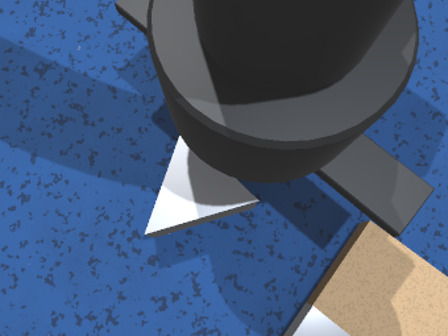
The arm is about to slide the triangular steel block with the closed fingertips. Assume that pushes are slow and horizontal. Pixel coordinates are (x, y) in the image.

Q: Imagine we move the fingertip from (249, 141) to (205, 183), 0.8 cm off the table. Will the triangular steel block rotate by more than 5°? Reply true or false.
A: false
